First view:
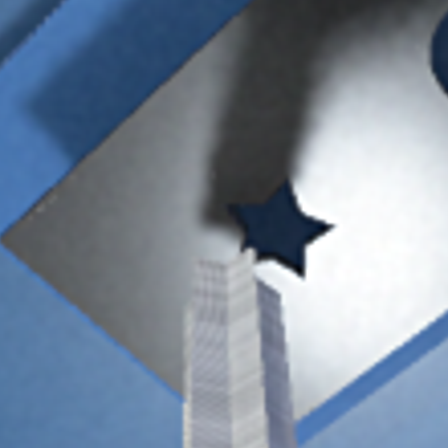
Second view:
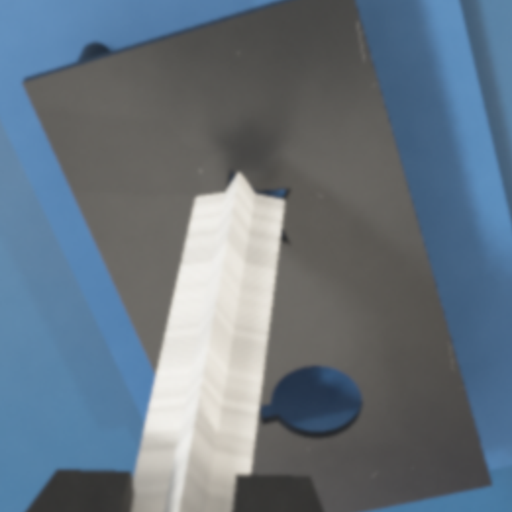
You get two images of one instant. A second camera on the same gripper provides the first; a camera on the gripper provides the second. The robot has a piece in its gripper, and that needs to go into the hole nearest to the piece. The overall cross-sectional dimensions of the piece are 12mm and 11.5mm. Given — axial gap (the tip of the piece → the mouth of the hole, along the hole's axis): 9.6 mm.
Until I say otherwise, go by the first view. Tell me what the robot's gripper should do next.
Tilt the piece's tail end 8° to the left and 3° away from the viewer, pivoting on its leading end. Turn it 18° anticlockwise, as seen from its tail end. Move the piece 4 mm to the right and 4 mm toward the viewer. Then push it straight in.
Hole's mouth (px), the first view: (278, 231)
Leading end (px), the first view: (230, 287)
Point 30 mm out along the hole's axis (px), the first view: (254, 361)
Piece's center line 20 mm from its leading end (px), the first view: (234, 374)
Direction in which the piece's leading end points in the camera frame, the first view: [-0.09, -0.54, 0.84]
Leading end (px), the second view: (240, 210)
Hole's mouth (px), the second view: (247, 216)
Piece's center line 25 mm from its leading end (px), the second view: (220, 330)
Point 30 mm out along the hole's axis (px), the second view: (233, 328)
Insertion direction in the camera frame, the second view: [0.05, -0.56, 0.83]
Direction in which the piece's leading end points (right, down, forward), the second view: [0.09, -0.67, 0.74]
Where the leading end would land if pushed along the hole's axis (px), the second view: (244, 179)
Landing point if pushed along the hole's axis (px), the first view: (239, 249)
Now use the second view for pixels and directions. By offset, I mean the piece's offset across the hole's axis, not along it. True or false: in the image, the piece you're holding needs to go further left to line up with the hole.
False
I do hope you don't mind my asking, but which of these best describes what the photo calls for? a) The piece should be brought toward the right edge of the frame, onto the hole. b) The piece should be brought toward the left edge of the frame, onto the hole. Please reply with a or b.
a
